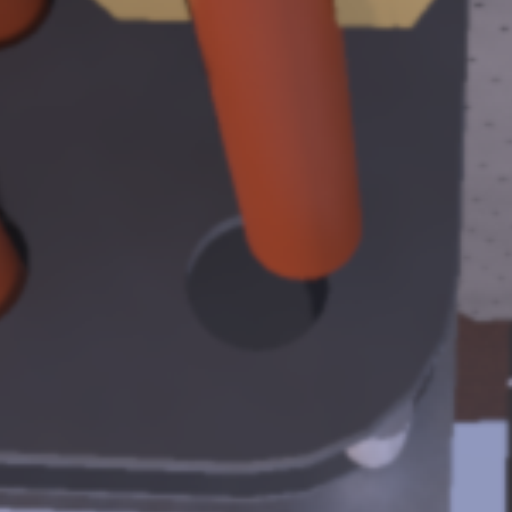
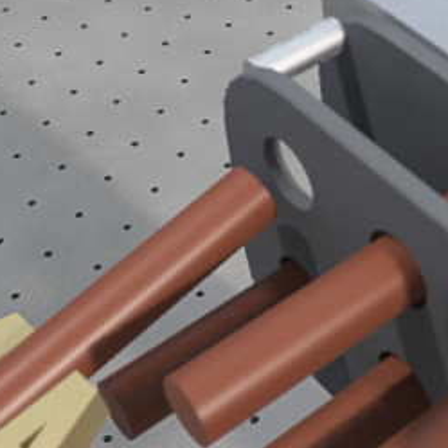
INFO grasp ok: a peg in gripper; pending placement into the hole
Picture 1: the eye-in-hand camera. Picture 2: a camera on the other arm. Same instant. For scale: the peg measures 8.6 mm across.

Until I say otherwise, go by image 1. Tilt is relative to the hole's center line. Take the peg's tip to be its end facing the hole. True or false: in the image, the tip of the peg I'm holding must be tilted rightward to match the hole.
False

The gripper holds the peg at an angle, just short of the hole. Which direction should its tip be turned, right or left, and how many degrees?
Left, 4.3 degrees

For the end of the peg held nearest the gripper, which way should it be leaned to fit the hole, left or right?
right

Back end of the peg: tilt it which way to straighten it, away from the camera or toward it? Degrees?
Toward the camera, 8.9°

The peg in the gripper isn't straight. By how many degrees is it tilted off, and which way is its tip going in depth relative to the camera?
8.9°, tip toward the camera

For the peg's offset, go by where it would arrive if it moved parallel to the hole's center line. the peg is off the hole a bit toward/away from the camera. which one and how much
away, 3 mm

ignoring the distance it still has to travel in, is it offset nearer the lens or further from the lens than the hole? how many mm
further from the lens, 3 mm

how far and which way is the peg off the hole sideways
4 mm right

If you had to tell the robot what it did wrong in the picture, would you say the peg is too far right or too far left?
I'd say it's too far right.

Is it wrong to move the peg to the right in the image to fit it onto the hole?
Yes
